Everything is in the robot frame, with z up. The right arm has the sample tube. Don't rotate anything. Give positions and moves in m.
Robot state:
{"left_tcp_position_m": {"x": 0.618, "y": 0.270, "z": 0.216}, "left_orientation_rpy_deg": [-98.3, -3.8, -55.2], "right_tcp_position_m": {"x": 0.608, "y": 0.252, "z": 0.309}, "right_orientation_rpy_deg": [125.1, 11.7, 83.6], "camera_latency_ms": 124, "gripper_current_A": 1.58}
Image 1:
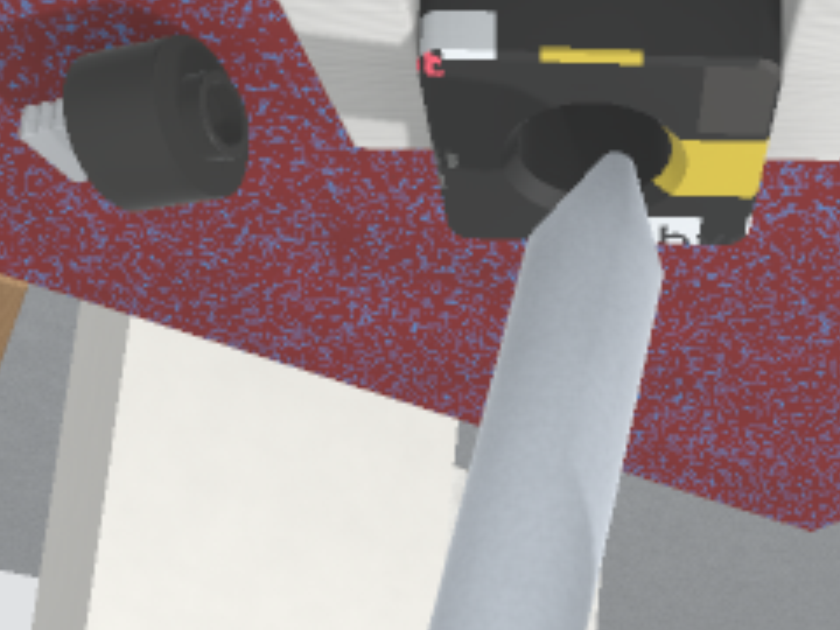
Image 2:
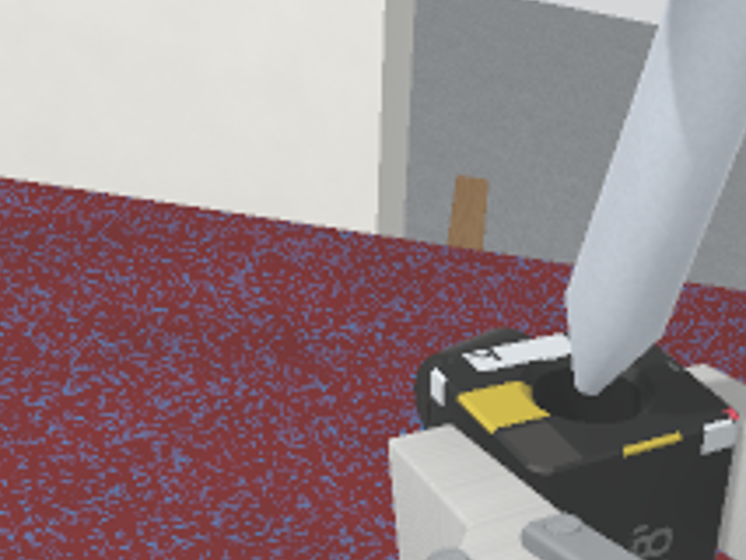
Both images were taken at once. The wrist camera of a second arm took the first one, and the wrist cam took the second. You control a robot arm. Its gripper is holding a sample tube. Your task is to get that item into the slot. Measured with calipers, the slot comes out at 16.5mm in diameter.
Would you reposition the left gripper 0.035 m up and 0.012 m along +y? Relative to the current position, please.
{"x": 0.000, "y": 0.012, "z": 0.035}
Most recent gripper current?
1.58 A
